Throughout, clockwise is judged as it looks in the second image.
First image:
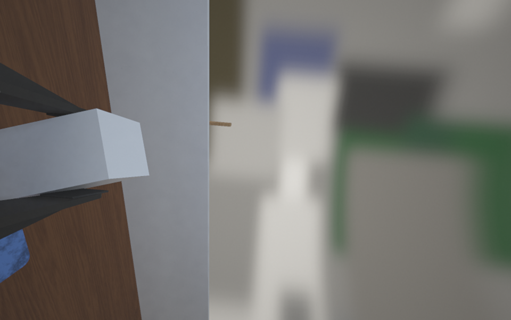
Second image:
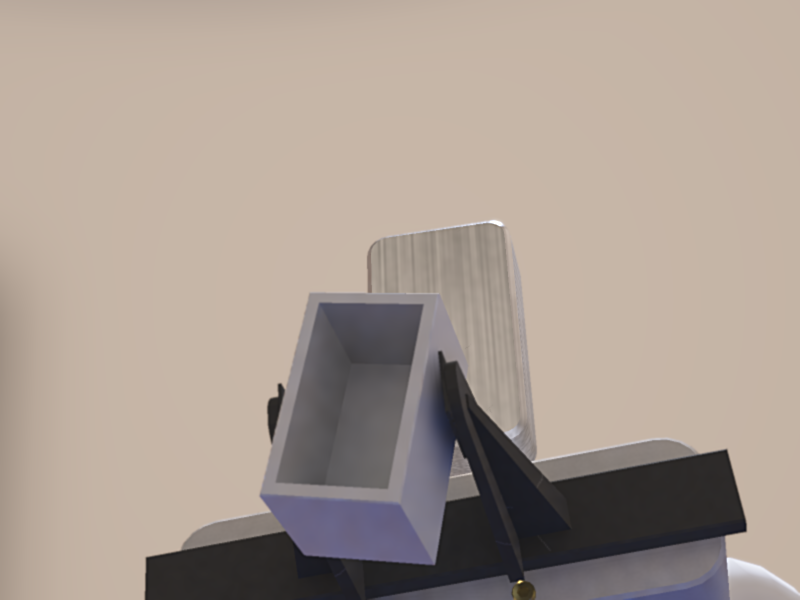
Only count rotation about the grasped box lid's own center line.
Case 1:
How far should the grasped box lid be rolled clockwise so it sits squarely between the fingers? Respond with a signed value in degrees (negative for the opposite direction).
-16
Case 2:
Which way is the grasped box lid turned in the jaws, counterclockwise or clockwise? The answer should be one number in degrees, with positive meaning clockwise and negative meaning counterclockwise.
16
